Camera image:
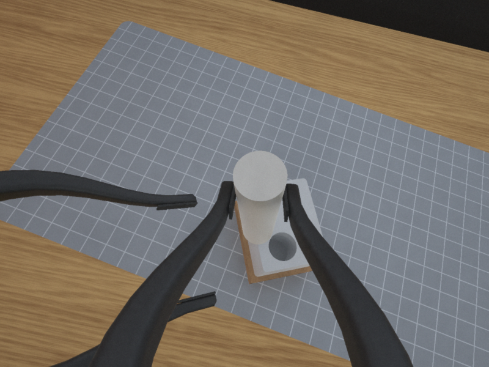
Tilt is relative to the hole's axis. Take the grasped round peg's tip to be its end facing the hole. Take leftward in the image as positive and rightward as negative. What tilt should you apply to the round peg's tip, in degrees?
8°

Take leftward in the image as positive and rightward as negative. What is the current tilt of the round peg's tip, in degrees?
-8°

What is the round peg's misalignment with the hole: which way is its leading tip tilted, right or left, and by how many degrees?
Right, 8 degrees

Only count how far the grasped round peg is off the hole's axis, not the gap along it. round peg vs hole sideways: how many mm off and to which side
22.7 mm, left

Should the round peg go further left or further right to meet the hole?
right

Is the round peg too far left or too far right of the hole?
left

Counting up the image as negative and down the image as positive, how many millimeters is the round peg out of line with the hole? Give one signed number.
-9.5 mm
